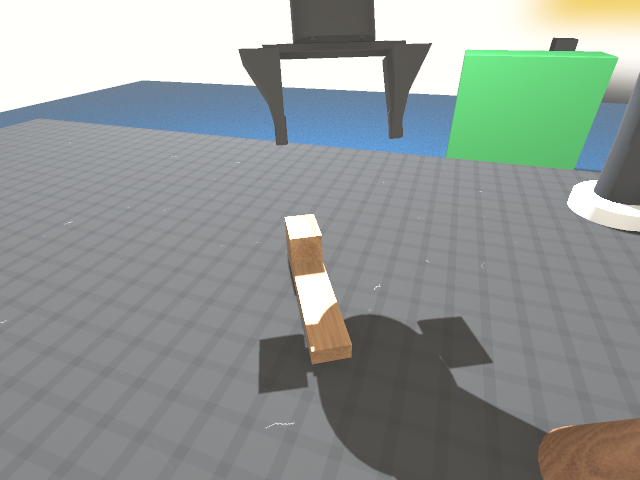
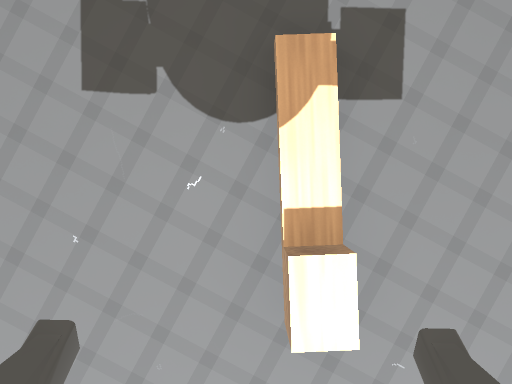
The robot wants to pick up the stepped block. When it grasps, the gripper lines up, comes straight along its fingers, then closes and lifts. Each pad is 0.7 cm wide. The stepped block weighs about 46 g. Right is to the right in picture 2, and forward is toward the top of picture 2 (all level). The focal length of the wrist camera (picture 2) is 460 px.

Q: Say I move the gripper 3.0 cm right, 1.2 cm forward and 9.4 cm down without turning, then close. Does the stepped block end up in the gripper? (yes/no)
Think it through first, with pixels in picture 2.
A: Open fingertips: [227, 234] and [406, 238]
Their height above the table: 2.3 cm
Way in: clear.
The fingers overlap it by 1.9 cm from their tips.
Width at the pads: 2.7 cm
Once gripped, the pads press on it head-on.
Weight: about 46 g
Center of mass: [312, 222]
The pads can hold that.
Answer: yes

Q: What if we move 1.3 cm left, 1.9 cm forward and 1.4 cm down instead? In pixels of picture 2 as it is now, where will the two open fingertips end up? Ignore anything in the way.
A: [45, 245] and [345, 253]
